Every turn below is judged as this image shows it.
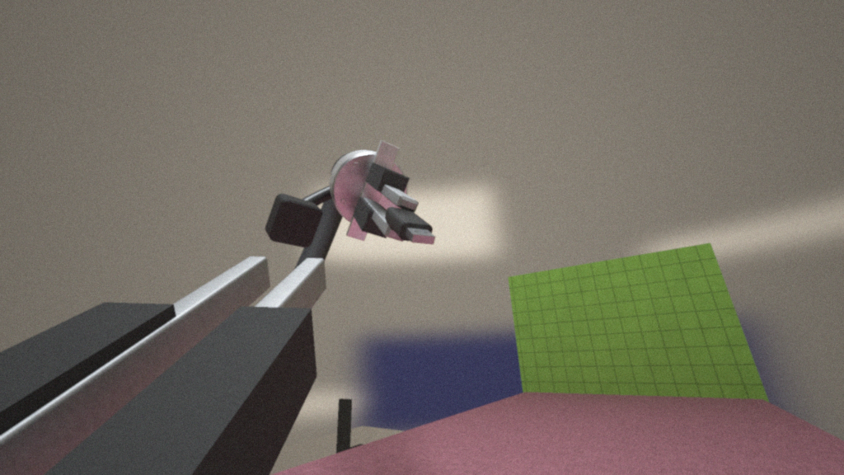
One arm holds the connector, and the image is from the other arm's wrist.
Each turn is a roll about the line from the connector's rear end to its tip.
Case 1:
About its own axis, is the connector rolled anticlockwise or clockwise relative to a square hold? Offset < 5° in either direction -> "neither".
anticlockwise
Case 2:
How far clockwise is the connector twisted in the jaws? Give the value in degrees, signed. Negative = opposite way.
-12
